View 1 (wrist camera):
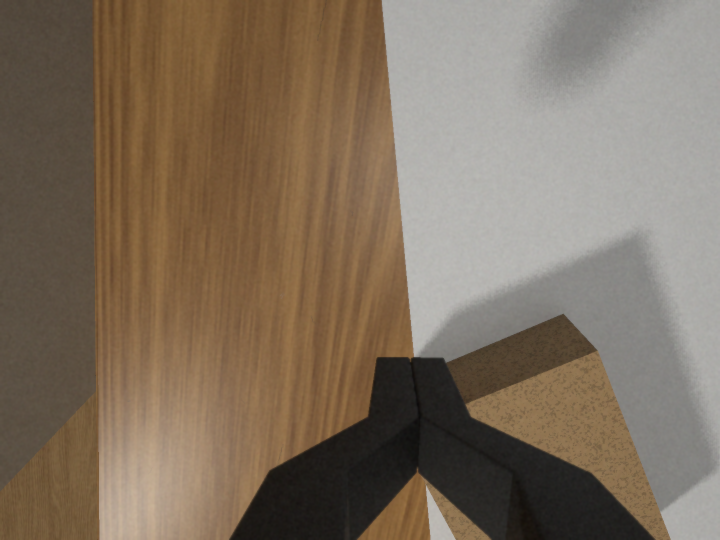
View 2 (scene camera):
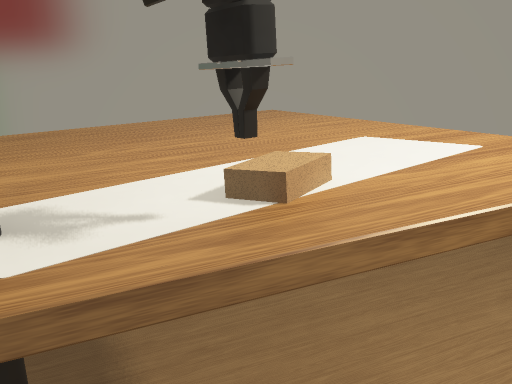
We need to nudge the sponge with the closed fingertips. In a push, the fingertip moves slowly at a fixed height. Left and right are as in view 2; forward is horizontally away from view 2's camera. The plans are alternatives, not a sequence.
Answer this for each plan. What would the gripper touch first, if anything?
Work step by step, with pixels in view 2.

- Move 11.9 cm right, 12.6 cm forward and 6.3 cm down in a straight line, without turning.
Path of the gripper's tip: (246, 137) to (357, 171)
Height above the table: 6.7 cm to 0.5 cm
After 11.1 cm, a finger hits the sponge at (318, 158).
Answer: The sponge

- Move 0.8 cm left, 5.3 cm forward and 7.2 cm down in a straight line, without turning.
Path of the gripper's tip: (246, 137) to (243, 202)
Height above the table: 6.7 cm to -0.4 cm
After 5.7 cm, a finger hits the sponge at (244, 169).
Answer: The sponge
